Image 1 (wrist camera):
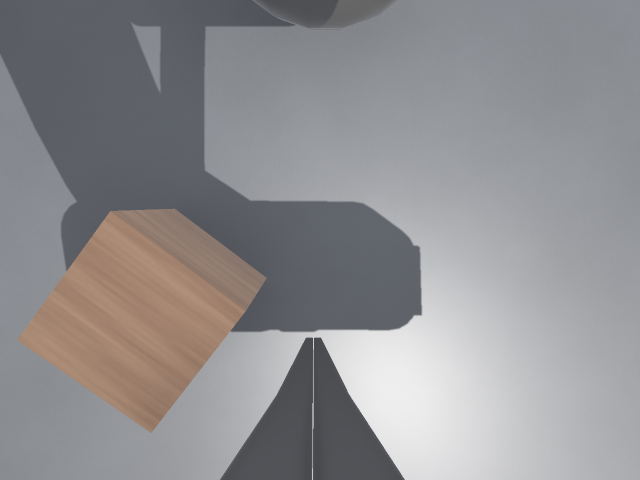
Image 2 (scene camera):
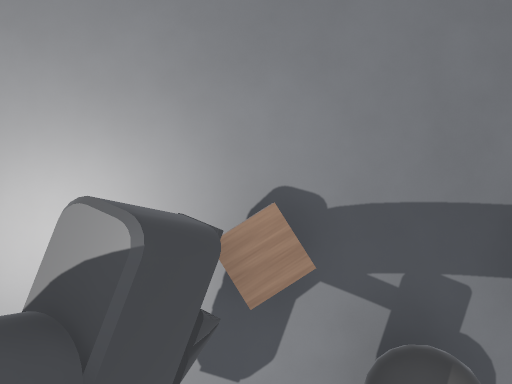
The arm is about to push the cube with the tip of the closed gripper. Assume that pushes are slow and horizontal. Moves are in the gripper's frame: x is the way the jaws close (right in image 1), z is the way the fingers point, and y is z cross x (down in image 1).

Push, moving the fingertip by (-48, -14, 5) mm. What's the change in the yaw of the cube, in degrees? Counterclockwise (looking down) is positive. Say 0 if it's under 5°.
0

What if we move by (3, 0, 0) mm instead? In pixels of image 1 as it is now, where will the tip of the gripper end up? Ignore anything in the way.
(321, 352)

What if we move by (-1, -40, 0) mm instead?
(309, 241)

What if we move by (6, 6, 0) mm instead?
(332, 367)
